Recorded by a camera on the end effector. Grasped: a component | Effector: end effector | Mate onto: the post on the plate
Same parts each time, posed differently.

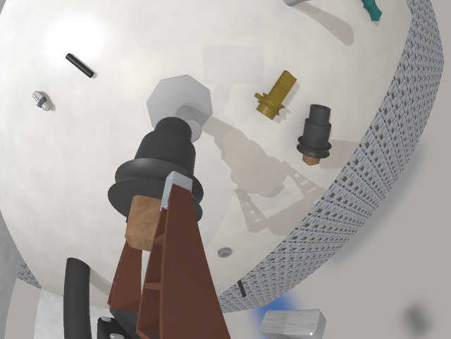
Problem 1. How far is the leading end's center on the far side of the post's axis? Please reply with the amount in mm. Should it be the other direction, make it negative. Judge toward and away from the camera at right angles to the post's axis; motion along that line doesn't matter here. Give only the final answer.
-4.4
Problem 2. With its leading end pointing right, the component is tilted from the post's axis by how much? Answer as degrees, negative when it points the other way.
13

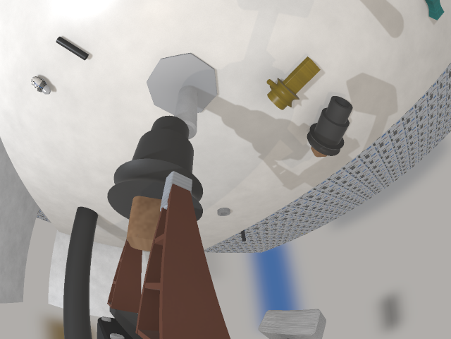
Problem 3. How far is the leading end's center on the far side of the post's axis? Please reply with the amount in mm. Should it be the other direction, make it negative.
-1.4
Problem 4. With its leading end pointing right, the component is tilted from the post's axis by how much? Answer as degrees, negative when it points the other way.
3
